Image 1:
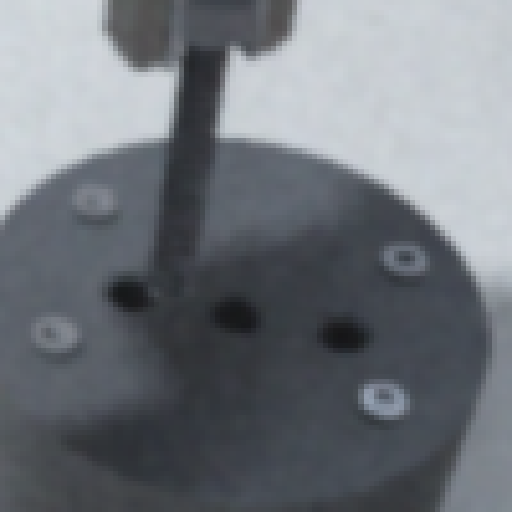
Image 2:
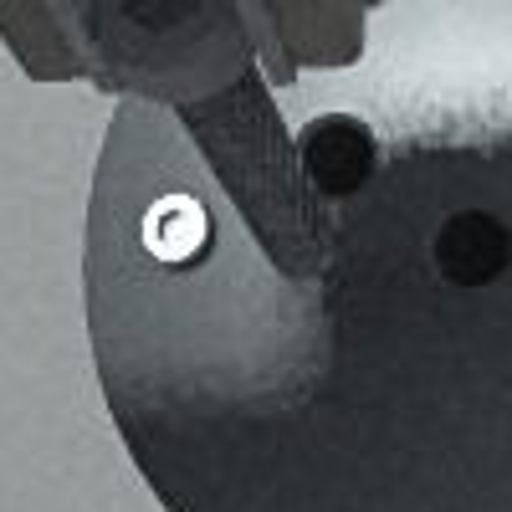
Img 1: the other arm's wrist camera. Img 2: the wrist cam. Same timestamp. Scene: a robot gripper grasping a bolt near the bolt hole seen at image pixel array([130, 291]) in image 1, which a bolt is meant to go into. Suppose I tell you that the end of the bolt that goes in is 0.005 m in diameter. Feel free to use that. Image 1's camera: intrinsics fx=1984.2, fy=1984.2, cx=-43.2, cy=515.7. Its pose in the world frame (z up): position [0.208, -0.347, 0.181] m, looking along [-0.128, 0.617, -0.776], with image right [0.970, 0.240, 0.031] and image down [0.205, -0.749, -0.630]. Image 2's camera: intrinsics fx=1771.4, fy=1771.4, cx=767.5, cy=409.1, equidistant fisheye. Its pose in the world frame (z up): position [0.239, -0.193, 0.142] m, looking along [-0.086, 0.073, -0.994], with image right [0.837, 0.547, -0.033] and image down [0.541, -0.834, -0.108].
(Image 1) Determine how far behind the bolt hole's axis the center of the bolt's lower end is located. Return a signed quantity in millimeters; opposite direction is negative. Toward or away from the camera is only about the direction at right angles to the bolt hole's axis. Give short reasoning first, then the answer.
Image 1: tip at x=169, y=288, bolt hole at x=130, y=291
Image 2: tip at x=303, y=246, bolt hole at x=333, y=157
Let g be the gap along the axis, d the offset away from image 1's camera, and s the offset to the right in image 1
s ≈ 4.2 mm
In image 1 it looks 0.9 mm out along the axis: 0.72 g + 0.7 d - 0.01 s = 0.9
In image 2 it looks 5.5 mm across the axis (down is positive): -0.97 d - 0.23 s = 5.5
Solving: g = 7.8 mm, d = -6.7 mm
=> -6.7
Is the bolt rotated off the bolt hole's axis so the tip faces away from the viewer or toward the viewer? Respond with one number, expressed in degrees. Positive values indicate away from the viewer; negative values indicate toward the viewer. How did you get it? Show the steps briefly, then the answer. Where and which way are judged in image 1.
Tip at x=169, y=288
30 mm back along its center line: x=209, y=30
If it were straight, that would be at x=206, y=60
The difference has a component of 34.0 px away from the viewer
At about 6.49 px/mm, that's 34.0 / 6.49 = 5.2 mm
Its back end leans asin(5.2 / 30) = 10° that way, so its tip points toward the viewer
=> -10
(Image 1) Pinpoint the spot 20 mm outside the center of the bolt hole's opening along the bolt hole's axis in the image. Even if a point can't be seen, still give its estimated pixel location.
x=149, y=153
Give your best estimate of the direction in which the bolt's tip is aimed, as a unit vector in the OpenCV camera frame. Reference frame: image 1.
[-0.06, 0.75, 0.65]
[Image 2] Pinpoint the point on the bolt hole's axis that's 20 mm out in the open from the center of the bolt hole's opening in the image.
x=243, y=75
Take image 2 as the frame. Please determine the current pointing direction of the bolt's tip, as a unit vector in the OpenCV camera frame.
[-0.05, 0.26, 0.96]
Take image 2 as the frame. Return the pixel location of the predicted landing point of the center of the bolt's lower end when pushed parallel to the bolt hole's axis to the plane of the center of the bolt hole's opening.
x=335, y=267
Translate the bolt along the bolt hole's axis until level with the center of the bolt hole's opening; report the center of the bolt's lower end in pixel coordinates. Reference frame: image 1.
x=162, y=338
